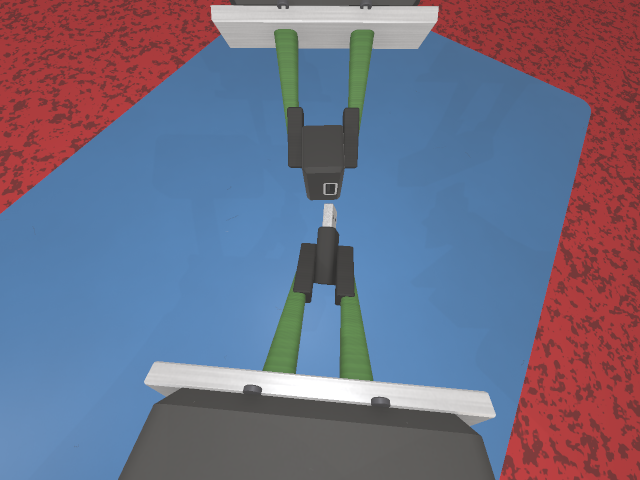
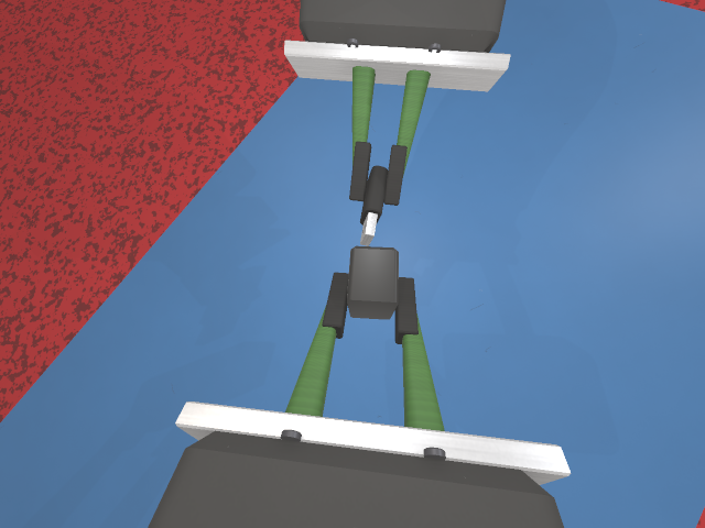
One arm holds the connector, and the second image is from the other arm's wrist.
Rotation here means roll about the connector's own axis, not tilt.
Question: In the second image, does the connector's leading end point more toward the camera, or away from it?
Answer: toward
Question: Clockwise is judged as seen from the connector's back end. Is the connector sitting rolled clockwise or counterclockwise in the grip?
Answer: counterclockwise
